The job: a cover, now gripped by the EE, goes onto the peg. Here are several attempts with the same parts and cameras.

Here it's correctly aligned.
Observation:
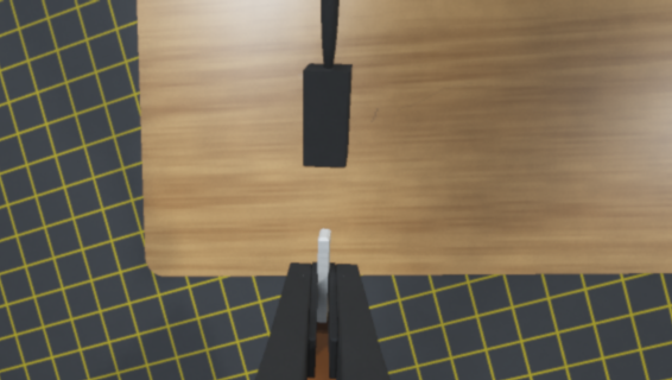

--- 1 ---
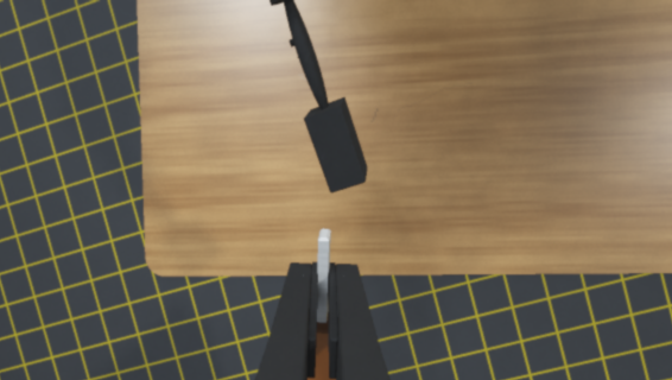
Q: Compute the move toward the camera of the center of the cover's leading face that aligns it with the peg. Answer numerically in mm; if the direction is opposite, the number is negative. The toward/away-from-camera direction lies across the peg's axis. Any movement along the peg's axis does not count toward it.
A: 15.8
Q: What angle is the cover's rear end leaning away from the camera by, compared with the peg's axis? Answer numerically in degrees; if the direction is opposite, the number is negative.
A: 3
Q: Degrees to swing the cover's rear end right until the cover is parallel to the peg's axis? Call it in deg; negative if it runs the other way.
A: 21
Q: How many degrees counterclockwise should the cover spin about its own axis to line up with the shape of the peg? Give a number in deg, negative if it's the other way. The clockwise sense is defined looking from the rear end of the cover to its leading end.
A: 2

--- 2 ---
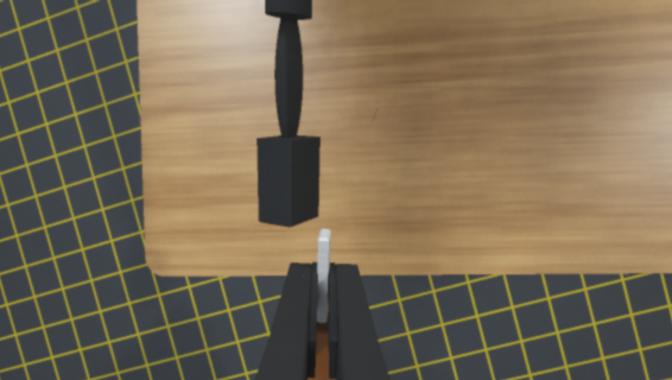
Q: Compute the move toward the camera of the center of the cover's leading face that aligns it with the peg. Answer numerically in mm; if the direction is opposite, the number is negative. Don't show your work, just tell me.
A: 1.6
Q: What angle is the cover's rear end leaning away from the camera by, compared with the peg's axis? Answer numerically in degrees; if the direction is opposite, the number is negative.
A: 9
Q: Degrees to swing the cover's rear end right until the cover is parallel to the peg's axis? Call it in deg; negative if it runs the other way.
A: 0
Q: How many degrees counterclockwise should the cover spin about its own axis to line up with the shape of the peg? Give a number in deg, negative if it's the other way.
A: 26

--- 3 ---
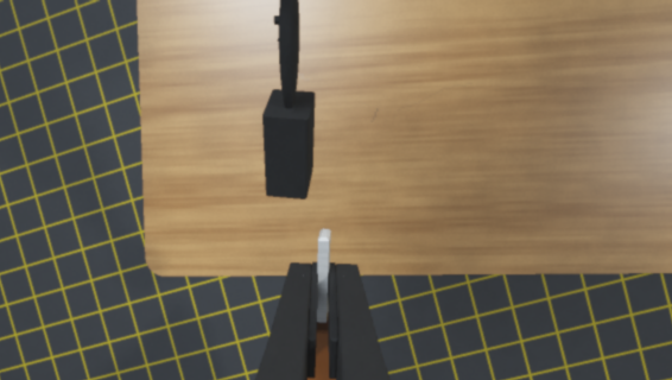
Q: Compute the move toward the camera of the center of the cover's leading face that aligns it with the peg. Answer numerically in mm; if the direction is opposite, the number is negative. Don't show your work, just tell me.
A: 2.2
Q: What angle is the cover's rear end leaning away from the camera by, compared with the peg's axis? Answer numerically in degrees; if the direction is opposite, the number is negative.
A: -15
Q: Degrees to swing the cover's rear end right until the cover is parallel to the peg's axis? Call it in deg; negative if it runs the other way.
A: -1
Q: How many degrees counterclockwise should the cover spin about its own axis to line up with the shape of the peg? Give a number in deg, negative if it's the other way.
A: 1

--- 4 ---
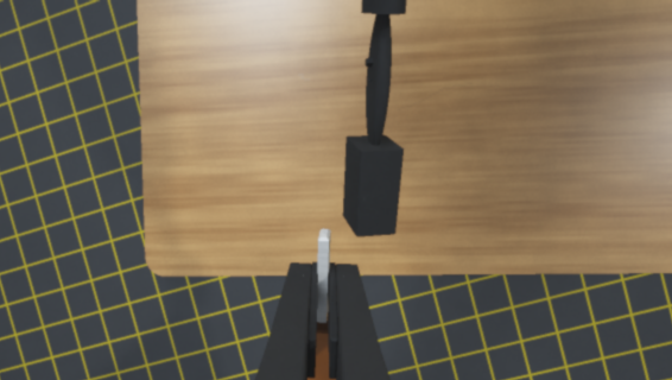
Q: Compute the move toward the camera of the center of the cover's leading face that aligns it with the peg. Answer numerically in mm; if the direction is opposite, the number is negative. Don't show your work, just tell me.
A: -1.8
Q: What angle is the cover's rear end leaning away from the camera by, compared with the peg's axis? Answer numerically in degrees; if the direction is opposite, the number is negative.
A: 0
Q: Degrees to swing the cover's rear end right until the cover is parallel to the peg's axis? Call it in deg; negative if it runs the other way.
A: 0
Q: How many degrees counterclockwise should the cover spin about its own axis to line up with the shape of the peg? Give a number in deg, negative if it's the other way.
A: -16

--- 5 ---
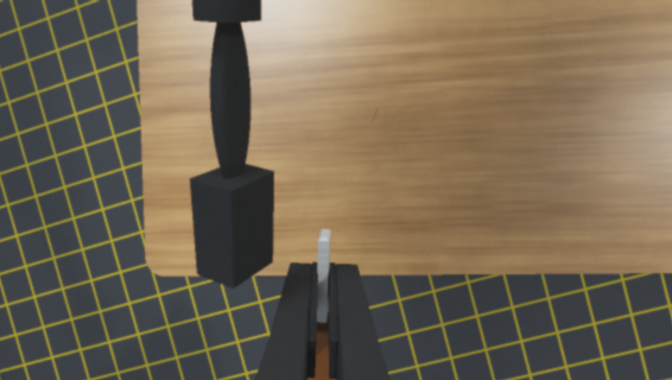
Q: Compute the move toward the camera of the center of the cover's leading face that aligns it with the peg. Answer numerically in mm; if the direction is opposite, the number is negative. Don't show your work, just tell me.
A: -24.6
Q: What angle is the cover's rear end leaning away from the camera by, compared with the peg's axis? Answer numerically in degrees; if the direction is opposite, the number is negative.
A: -2
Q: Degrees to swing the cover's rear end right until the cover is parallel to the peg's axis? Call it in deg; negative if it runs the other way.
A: -2
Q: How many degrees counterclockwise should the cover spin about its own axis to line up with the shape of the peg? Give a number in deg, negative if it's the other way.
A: 26

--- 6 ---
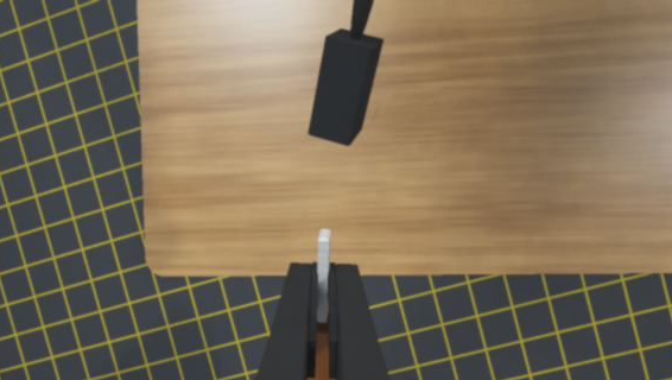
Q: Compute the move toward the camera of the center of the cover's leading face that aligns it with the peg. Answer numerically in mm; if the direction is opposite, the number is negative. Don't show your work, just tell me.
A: -0.1
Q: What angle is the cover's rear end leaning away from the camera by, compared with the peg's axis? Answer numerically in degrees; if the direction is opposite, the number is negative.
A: -6
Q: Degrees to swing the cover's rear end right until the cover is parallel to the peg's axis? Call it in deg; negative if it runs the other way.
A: -10
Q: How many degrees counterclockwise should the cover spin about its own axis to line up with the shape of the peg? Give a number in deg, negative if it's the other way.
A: 10

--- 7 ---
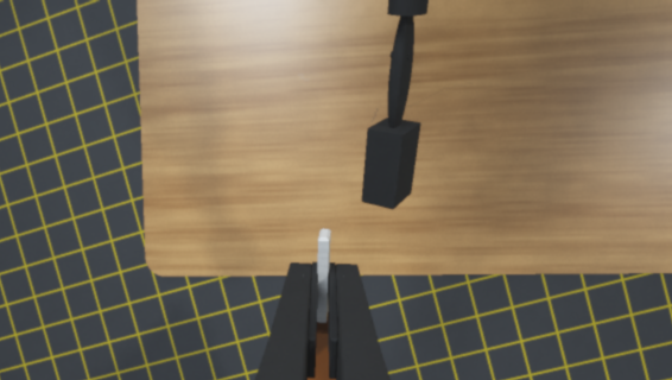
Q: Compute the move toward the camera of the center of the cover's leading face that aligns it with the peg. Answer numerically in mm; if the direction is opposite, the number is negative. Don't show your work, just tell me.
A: 19.9
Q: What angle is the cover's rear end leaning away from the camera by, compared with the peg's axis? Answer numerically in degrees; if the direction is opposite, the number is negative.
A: -3
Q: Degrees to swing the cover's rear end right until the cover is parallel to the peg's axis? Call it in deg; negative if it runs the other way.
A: -1
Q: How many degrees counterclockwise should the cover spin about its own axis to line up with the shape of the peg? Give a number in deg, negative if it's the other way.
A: 24
